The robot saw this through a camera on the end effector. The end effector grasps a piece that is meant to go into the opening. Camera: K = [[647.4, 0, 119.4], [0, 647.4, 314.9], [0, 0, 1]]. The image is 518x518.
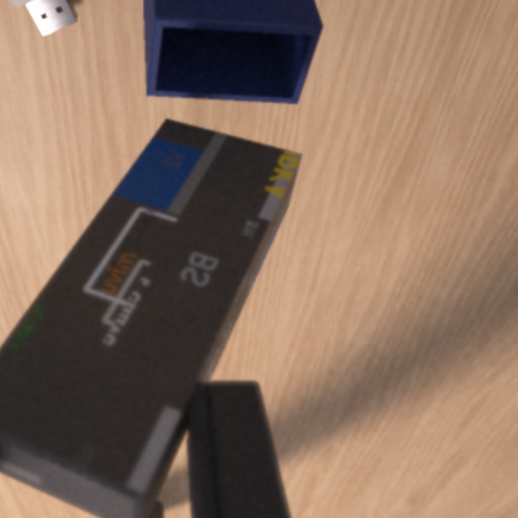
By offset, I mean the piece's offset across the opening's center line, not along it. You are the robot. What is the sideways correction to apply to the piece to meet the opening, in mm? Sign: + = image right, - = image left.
+2.7 mm

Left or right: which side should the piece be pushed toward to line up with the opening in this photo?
right

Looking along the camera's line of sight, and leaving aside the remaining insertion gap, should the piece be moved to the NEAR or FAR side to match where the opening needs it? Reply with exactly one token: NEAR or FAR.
NEAR

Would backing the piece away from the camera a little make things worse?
Yes

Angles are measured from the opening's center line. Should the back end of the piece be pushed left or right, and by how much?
Right, 23°

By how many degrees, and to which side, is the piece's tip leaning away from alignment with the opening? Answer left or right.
23 degrees, right

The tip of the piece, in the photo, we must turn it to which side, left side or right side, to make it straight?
left

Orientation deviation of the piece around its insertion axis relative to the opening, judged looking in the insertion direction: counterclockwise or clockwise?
counterclockwise

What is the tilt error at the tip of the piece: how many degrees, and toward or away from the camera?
10° away from the camera

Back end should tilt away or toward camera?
away

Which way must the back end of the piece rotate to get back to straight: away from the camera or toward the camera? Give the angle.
Away from the camera, 10°
